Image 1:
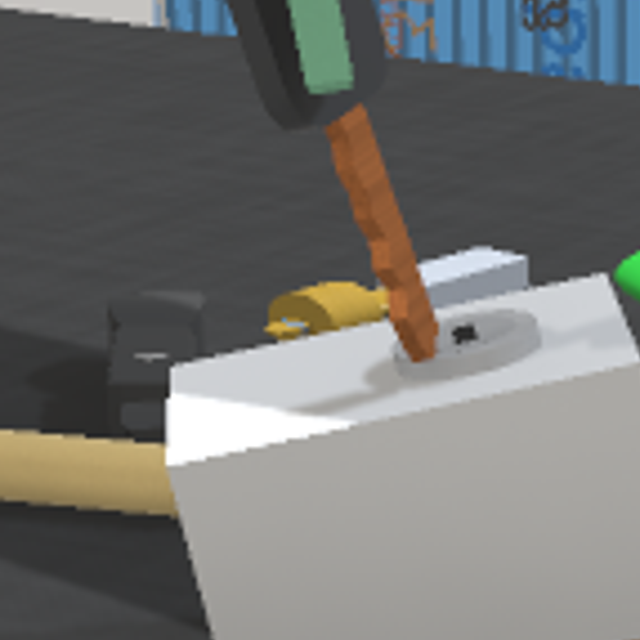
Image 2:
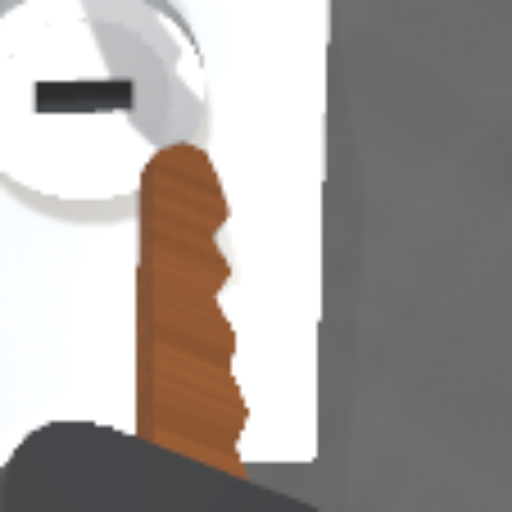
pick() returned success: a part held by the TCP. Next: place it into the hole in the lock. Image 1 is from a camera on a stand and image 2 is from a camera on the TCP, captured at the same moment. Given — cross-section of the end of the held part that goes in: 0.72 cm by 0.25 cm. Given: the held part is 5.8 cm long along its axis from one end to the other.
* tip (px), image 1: (424, 358)
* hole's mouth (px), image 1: (464, 334)
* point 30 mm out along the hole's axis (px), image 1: (410, 100)
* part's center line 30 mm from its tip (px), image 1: (344, 125)
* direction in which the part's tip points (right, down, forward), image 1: [0.25, 0.90, 0.37]
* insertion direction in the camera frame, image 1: [0.15, 0.91, 0.38]
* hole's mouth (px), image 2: (84, 96)
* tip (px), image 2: (186, 157)
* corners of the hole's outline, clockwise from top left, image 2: (33, 80), (133, 78), (133, 111), (35, 113)
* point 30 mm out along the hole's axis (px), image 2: (84, 353)
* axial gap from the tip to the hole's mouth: 0.3 mm
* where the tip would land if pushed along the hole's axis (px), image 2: (186, 155)
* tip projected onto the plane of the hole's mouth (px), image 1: (425, 360)
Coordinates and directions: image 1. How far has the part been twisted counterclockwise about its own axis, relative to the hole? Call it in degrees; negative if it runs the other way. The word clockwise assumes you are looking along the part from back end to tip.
-28
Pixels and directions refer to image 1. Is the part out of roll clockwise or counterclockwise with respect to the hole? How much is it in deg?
clockwise, 28°
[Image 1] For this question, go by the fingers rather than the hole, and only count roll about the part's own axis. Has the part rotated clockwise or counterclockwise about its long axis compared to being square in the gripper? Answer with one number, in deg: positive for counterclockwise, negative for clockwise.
-28
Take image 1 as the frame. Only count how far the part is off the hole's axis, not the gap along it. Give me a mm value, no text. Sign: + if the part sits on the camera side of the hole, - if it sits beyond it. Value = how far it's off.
7.8
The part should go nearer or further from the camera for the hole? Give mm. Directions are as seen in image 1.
Further, 7.8 mm.
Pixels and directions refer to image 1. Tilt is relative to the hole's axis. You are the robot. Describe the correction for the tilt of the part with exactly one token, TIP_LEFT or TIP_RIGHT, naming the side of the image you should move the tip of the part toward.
TIP_LEFT
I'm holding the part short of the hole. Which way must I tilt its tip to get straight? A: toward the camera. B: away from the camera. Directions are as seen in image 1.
B
